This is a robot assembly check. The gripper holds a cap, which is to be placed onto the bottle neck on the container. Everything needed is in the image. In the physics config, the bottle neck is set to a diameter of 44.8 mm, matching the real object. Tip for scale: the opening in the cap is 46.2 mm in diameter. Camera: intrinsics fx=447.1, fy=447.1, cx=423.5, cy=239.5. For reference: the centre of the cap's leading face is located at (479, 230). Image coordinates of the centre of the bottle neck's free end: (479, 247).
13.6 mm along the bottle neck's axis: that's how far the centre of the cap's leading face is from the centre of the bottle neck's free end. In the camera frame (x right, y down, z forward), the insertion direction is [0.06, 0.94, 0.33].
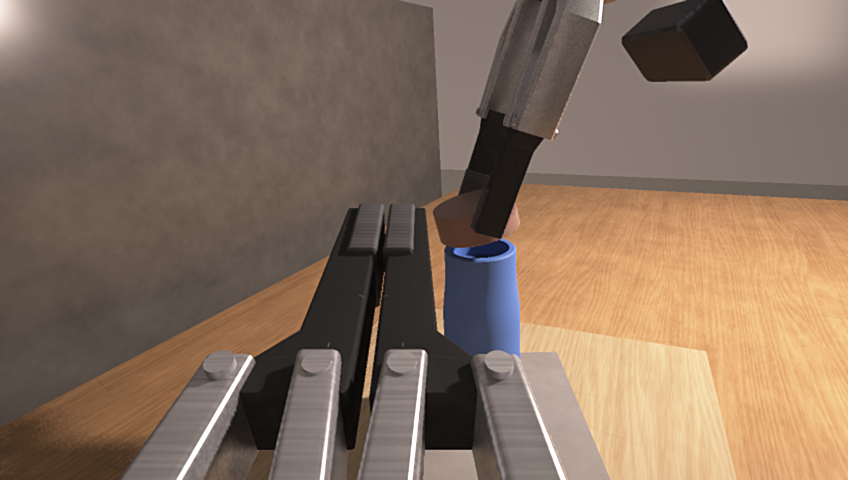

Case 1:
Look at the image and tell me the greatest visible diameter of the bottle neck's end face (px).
69 px
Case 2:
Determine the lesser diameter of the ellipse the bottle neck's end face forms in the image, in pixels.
24 px
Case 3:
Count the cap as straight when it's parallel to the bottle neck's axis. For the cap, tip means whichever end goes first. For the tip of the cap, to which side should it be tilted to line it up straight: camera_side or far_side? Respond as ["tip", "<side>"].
["tip", "camera_side"]
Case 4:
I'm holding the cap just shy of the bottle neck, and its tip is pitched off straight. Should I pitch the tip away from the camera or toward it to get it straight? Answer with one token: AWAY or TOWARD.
TOWARD
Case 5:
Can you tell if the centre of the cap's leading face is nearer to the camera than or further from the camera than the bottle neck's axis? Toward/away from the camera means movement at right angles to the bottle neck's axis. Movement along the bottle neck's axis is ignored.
nearer
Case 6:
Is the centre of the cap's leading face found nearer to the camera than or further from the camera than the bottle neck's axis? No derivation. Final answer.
nearer
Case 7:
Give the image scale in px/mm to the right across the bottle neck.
1.6
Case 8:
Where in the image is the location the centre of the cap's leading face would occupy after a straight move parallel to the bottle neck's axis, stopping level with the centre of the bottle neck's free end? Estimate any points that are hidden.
(479, 251)
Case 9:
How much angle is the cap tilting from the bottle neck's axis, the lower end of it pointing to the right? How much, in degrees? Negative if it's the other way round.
12
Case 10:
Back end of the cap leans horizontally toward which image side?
Left
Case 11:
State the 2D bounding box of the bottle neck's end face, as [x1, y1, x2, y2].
[445, 236, 514, 260]
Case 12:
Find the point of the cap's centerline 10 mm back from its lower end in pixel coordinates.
(475, 215)
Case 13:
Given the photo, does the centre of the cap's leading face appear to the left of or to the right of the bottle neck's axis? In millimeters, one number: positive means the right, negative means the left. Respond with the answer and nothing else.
0.0
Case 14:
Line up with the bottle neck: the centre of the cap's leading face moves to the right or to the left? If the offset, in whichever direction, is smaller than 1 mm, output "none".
none
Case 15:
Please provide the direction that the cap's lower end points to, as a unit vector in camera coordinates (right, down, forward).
[0.26, 0.91, 0.33]
